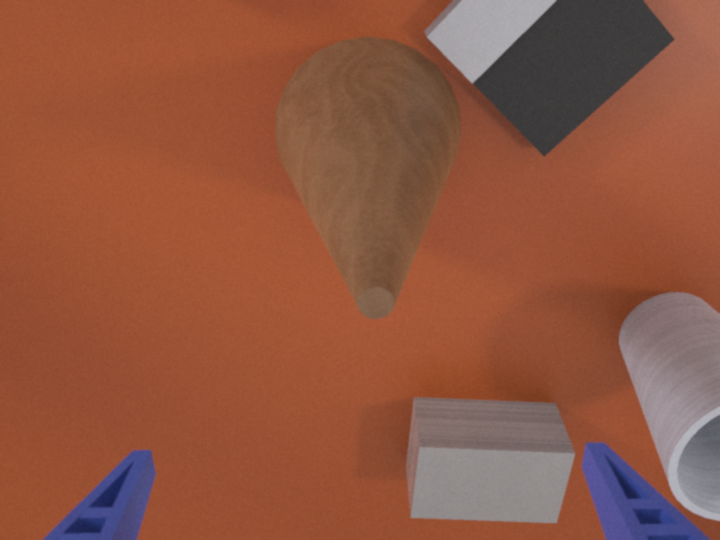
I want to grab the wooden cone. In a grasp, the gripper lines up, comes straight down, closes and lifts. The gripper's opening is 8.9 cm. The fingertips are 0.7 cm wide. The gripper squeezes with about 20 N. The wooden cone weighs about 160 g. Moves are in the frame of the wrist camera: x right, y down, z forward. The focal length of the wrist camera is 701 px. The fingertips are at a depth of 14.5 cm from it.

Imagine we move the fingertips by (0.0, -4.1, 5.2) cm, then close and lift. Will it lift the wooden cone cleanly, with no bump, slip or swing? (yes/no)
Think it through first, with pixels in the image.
Open fingertips: (207, 264) and (524, 258)
Their height above the table: 11.9 cm
Way in: clear.
The fingers overlap it by 2.3 cm from their tips.
Width at the pads: 2.0 cm
Once gripped, the pads press on it about 15° from head-on.
Weight: about 160 g
Center of mass: (369, 165), 0.1 cm horizontally from the middle of where it's gripped
The pads can hold that.
Answer: yes

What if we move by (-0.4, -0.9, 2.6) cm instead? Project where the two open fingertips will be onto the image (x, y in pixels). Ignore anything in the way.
(167, 396) and (533, 390)

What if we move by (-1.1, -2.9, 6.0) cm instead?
(176, 308) and (480, 302)
